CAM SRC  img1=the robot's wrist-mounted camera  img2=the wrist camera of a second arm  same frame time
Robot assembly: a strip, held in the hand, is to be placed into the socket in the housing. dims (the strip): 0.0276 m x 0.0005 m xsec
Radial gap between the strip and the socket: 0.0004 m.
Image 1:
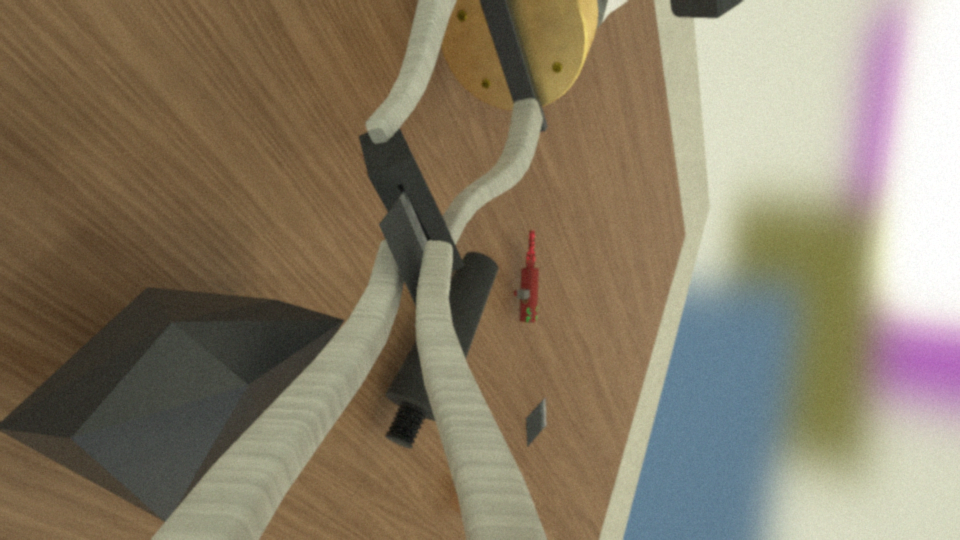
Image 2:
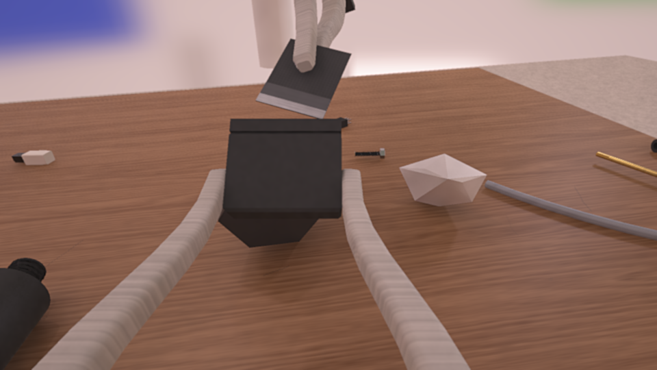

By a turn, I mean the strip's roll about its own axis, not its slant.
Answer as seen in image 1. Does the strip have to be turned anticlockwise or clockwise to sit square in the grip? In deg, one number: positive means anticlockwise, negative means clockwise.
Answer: -22.9
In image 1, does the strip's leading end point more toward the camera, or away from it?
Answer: Away
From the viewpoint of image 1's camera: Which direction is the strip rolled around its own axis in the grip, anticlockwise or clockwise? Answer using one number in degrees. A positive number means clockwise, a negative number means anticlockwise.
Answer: -22.9
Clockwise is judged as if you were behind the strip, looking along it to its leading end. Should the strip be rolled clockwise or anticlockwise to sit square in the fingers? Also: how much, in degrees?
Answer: Clockwise, 22.9°
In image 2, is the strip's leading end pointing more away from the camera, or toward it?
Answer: Toward
